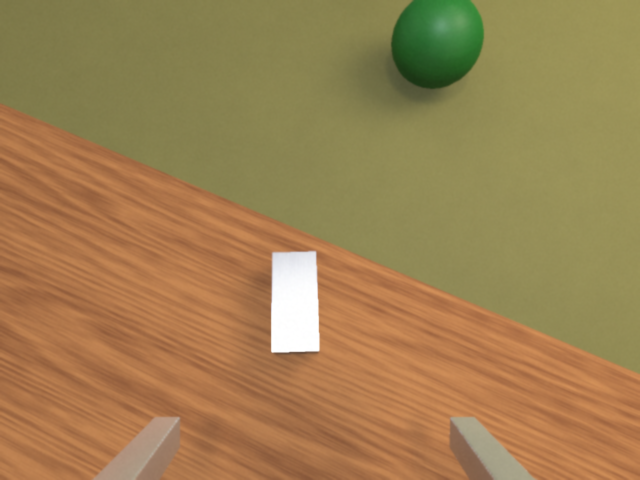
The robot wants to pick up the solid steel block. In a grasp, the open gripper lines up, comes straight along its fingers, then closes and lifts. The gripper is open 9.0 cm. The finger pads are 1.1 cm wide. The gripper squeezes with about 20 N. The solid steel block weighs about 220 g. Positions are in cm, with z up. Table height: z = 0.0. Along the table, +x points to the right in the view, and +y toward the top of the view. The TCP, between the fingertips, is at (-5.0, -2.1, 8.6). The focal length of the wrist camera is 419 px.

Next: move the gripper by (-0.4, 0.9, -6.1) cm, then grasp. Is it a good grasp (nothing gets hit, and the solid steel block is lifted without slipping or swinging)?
No

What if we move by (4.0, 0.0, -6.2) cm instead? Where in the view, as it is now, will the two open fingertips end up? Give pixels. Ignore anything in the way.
(305, 417) and (494, 418)

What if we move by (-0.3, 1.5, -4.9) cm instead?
(210, 385) and (408, 385)

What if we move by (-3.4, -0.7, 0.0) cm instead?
(71, 456) and (347, 456)

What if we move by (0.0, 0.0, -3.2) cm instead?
(203, 424) and (425, 424)
